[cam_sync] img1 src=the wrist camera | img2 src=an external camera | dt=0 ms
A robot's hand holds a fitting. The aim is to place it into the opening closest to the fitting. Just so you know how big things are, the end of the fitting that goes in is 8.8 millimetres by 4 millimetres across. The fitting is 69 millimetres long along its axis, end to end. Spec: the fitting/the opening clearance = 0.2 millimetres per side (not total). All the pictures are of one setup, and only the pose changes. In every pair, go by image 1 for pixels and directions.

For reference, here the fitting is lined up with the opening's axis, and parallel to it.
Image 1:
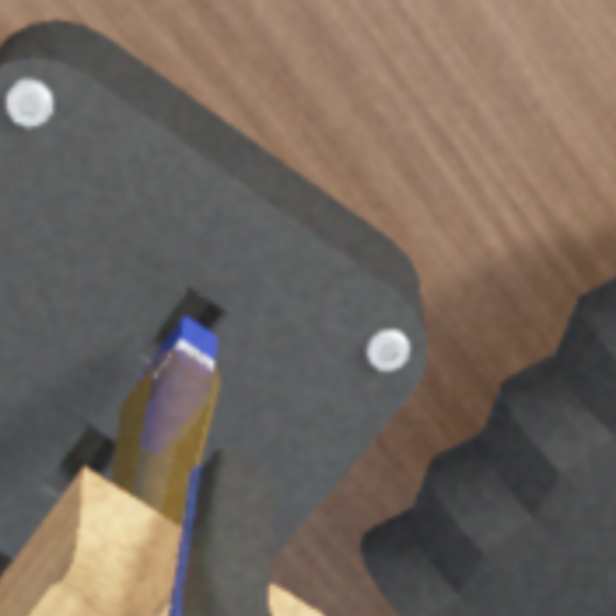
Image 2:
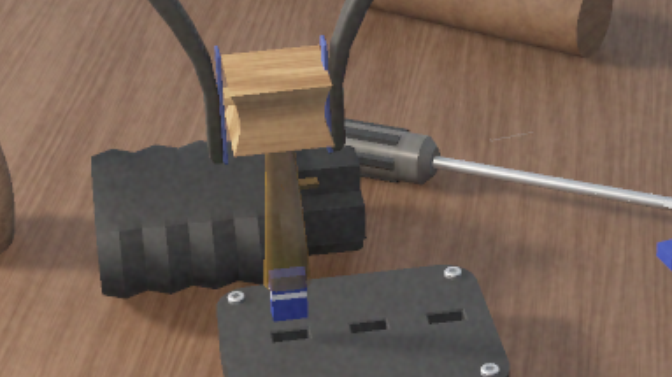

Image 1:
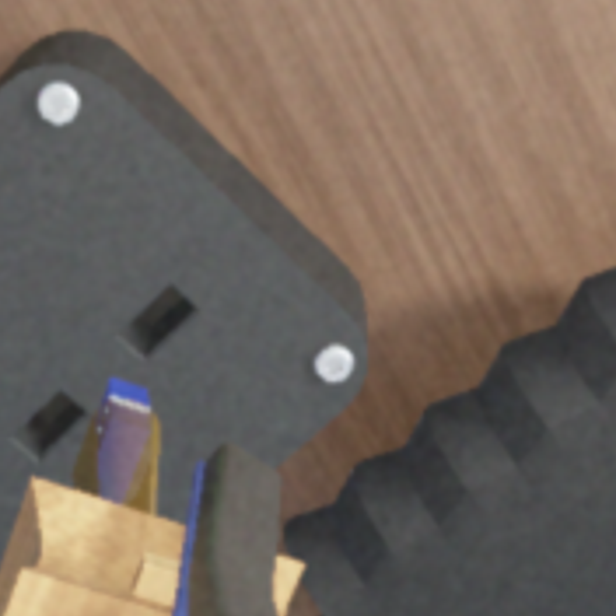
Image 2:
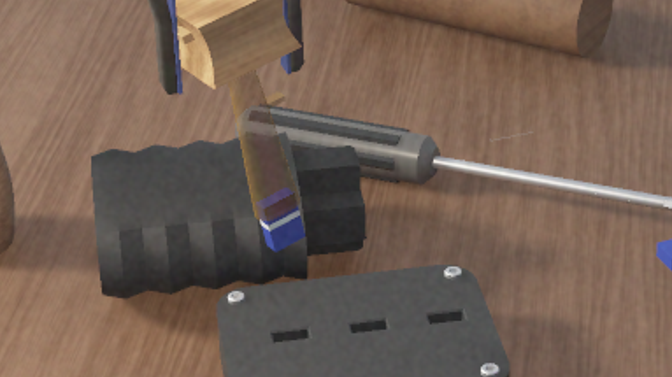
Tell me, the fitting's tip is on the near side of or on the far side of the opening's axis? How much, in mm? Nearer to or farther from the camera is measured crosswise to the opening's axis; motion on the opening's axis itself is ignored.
near side, 1 mm

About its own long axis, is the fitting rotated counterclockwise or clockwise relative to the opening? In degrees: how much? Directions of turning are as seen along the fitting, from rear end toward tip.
counterclockwise, 23 degrees

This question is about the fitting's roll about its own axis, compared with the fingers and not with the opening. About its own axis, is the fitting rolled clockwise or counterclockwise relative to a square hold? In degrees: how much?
counterclockwise, 14 degrees

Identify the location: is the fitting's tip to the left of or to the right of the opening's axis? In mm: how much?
left, 2 mm

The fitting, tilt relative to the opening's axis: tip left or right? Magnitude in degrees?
left, 5 degrees

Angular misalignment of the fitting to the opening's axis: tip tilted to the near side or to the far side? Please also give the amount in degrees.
far side, 9 degrees
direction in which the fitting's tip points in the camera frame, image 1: [-0.10, -0.42, 0.90]
